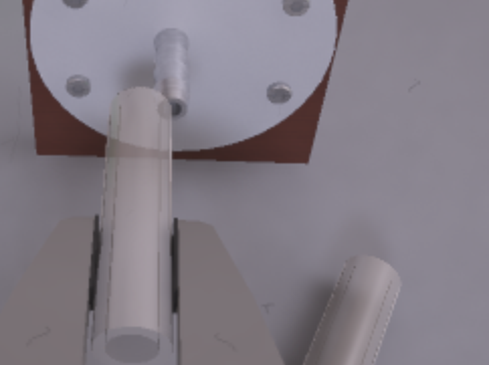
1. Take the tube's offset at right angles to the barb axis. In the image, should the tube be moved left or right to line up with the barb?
Right
